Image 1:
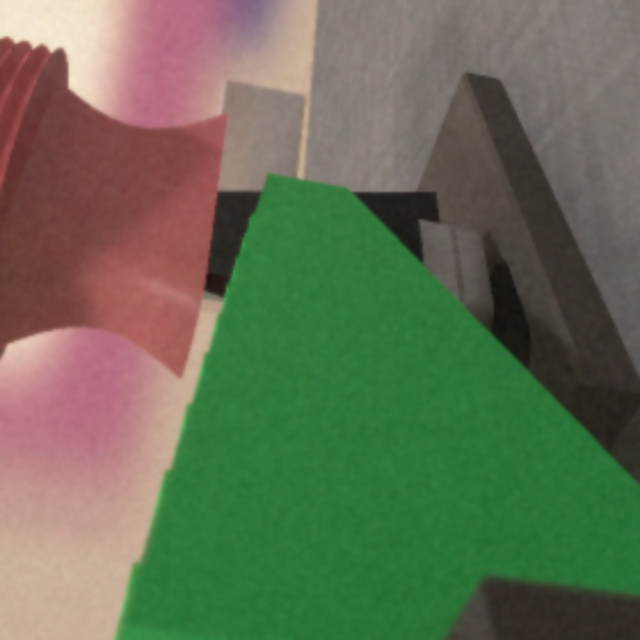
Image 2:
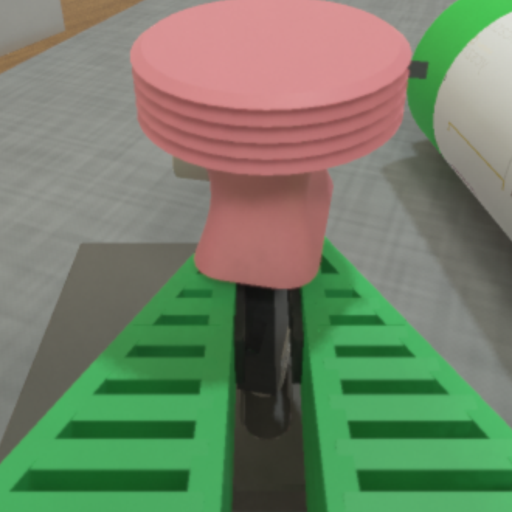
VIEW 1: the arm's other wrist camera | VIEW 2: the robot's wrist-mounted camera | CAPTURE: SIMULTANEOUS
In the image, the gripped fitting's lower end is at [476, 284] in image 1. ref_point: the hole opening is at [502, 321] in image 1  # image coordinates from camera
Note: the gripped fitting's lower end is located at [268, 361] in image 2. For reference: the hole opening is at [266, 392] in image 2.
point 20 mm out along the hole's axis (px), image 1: [353, 296]
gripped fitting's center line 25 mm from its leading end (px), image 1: [296, 253]
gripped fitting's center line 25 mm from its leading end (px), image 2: [269, 270]
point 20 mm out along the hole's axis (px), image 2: [267, 321]
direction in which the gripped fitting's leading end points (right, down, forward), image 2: [0.00, 0.86, 0.51]
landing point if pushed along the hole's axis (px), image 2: [268, 369]
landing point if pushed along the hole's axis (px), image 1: [494, 287]
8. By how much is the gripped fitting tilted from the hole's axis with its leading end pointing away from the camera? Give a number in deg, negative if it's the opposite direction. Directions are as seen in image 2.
0.0
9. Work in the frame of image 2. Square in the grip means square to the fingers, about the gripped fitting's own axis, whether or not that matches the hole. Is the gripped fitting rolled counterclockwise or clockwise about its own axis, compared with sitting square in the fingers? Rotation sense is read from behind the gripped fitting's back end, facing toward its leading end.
clockwise
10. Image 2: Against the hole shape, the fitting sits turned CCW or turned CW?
CW
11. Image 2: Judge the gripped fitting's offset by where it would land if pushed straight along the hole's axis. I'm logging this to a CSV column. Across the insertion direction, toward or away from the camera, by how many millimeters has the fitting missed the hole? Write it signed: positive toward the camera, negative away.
-5.6
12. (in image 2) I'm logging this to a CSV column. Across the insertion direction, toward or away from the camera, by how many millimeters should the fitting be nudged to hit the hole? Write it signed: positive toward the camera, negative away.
5.6
